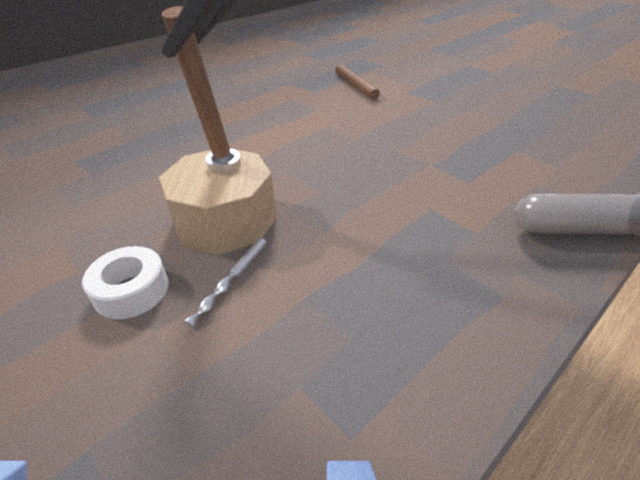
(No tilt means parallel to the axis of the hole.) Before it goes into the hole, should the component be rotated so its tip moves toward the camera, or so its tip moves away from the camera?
It should be rotated so its tip moves toward the camera.

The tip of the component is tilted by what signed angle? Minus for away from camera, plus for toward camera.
-9°

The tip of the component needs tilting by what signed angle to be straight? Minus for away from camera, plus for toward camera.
+9°

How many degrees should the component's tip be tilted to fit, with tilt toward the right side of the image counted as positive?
-6°

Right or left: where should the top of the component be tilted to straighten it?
right

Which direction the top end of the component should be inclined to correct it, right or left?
It should be inclined to the right.
